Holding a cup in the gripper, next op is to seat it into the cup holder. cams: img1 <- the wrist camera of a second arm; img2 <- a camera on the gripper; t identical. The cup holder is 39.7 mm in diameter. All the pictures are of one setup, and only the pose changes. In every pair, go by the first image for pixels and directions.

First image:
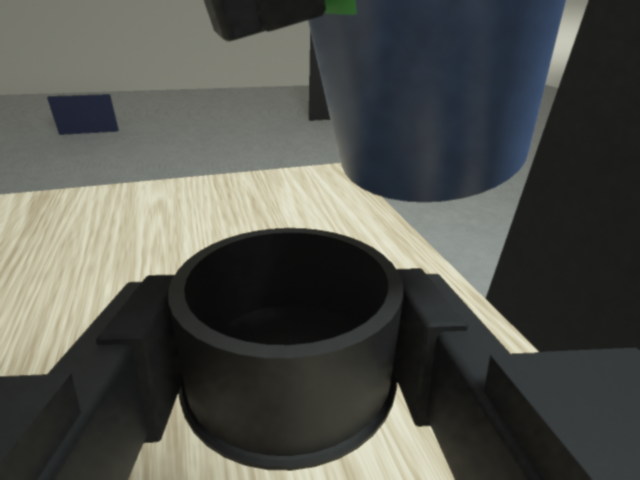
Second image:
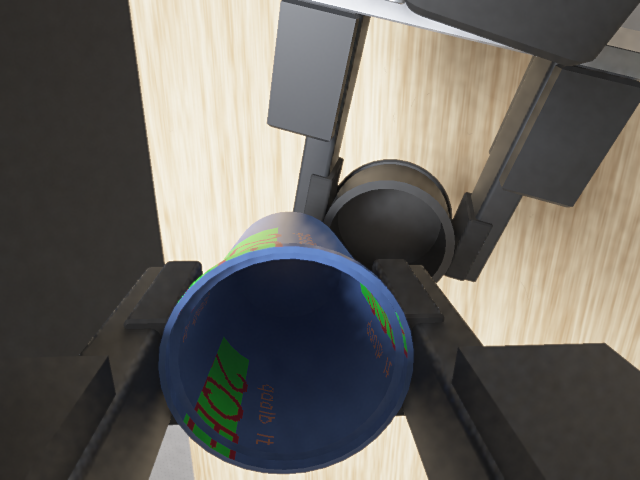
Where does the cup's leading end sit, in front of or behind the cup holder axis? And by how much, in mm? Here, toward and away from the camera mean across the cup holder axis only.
Behind, 9 mm
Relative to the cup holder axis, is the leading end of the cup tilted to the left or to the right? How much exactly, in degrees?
Right, 10°
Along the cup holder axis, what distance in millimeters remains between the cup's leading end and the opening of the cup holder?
25 mm

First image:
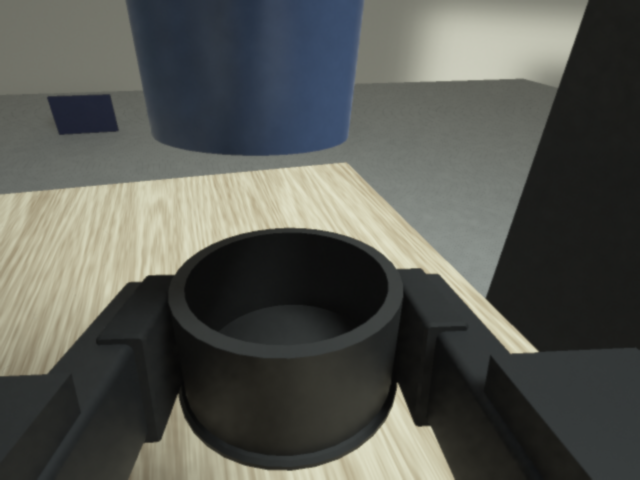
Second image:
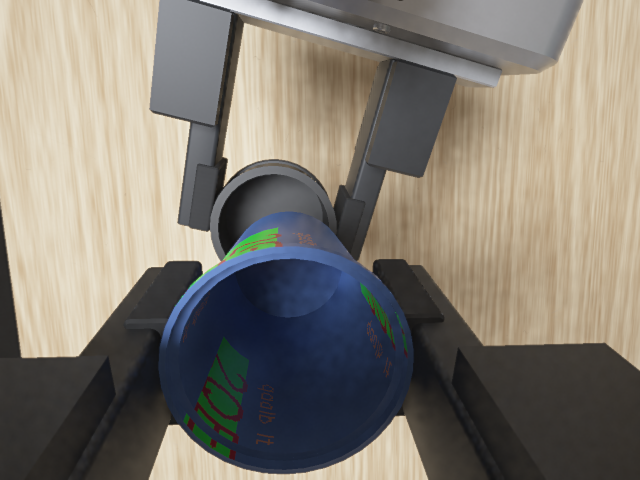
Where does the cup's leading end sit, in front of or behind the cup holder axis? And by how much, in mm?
Behind, 4 mm
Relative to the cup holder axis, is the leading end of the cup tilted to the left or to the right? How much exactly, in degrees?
Left, 1°
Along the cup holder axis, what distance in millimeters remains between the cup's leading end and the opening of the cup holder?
28 mm

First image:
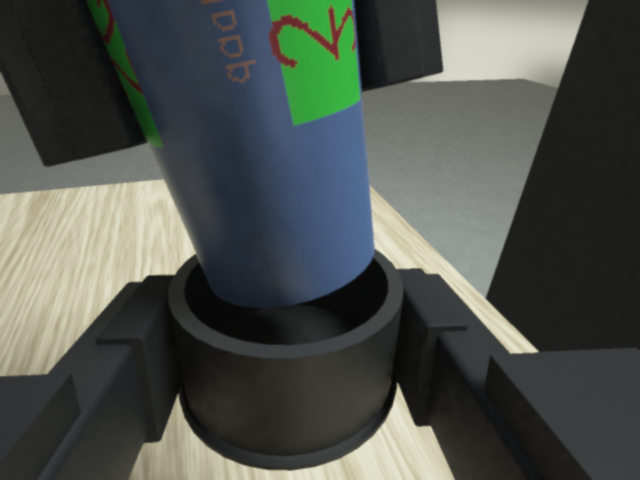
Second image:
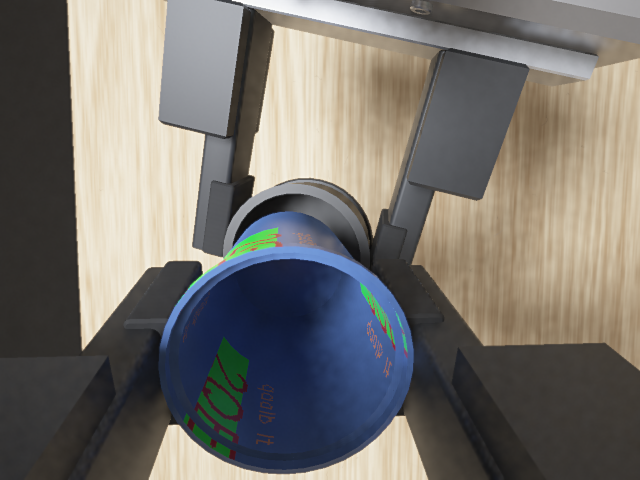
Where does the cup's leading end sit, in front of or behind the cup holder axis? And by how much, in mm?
Behind, 2 mm
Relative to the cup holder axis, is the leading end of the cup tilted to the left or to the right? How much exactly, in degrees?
Right, 12°
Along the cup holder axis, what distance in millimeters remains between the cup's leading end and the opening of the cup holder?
4 mm

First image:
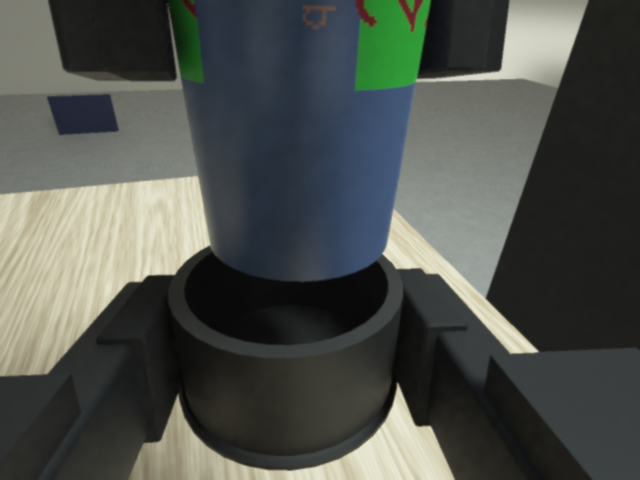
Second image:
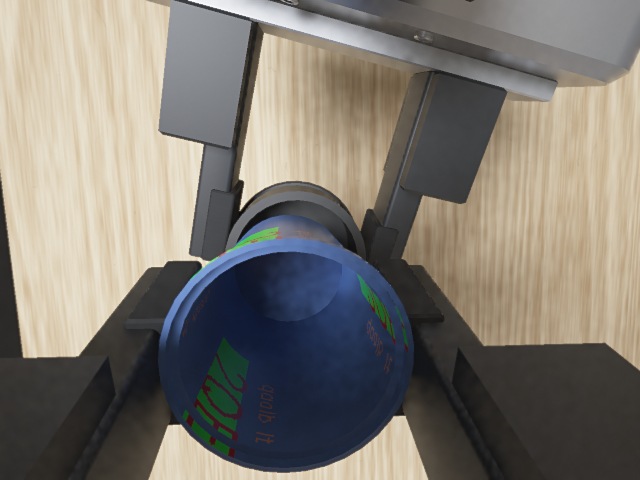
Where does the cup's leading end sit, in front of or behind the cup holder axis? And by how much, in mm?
0 mm
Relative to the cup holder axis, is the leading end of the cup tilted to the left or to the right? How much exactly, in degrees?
0°
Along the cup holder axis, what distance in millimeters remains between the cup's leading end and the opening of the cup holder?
10 mm

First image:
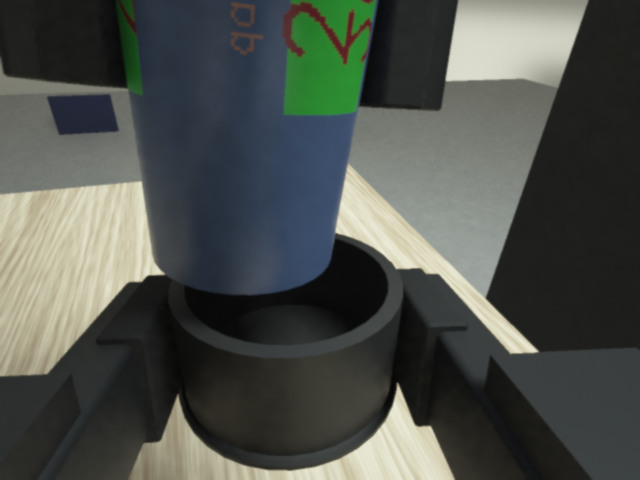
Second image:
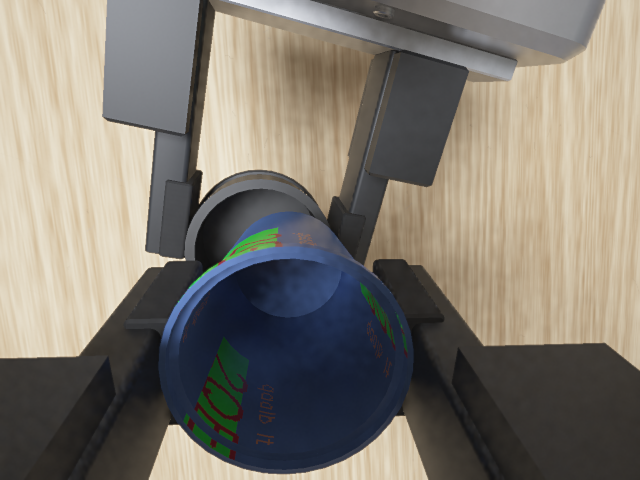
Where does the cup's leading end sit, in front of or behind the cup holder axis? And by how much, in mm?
Behind, 2 mm
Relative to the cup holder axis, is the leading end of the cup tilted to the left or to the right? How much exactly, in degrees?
Left, 5°
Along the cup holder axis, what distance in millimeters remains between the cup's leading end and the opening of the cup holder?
6 mm

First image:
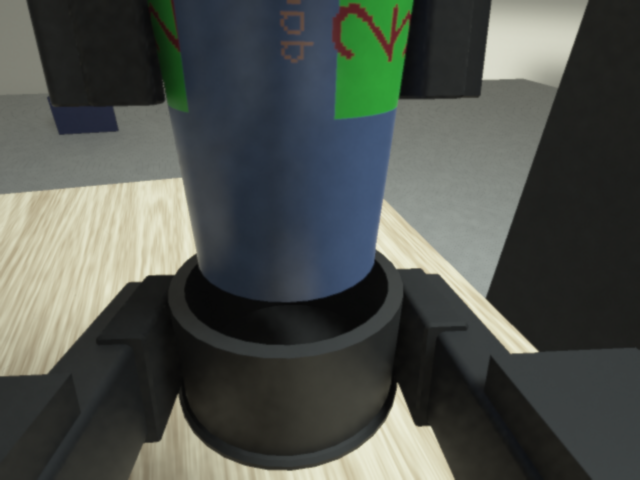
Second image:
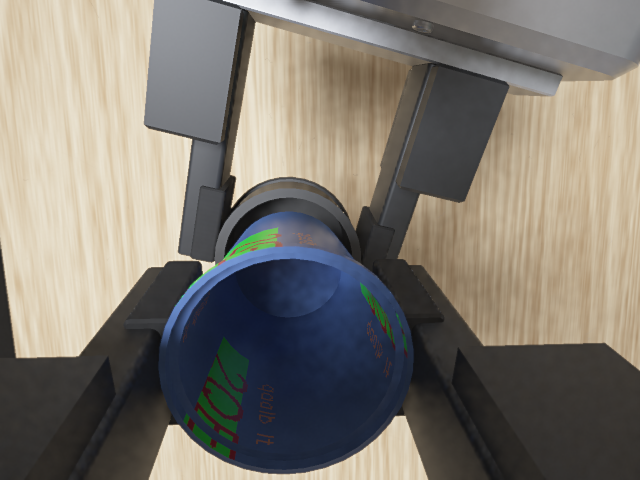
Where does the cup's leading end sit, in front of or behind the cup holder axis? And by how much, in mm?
0 mm
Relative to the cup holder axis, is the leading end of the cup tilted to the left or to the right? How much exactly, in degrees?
0°
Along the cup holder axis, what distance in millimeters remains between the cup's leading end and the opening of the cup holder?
6 mm
